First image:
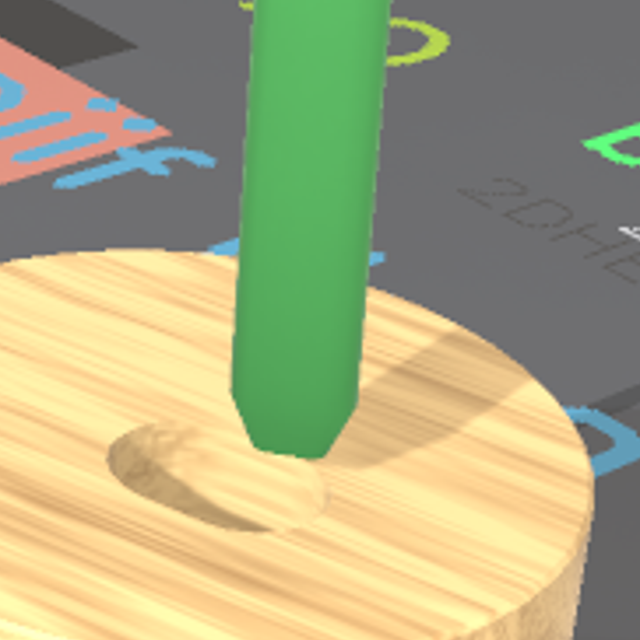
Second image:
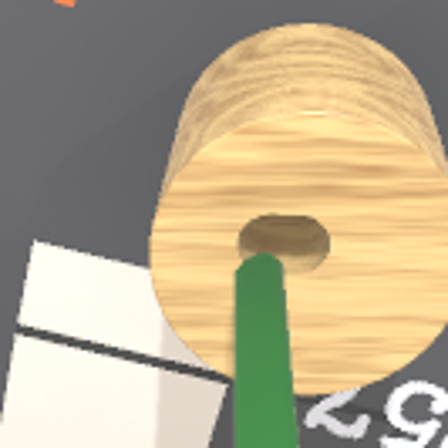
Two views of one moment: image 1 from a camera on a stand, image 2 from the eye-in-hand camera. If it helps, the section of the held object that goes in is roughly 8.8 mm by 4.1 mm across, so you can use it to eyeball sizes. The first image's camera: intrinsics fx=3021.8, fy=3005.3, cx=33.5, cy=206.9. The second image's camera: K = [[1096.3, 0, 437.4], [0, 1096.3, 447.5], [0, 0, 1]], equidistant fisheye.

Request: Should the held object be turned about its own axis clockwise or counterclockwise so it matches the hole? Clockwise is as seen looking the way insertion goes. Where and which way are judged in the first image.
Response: Clockwise
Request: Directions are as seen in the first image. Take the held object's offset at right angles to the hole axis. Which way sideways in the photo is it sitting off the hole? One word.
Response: right
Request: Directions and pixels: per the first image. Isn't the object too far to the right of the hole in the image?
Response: Yes
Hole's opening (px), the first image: (218, 475)
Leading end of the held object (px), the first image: (289, 447)
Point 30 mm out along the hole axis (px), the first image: (258, 83)
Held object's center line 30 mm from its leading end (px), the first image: (319, 43)
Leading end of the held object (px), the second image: (258, 261)
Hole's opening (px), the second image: (283, 244)
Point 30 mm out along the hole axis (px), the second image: (283, 334)
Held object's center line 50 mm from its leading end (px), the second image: (265, 435)
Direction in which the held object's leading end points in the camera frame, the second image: [-0.16, -0.61, 0.78]
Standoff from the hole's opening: 3.3 mm
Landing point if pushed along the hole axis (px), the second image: (258, 252)
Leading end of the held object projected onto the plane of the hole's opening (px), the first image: (285, 488)
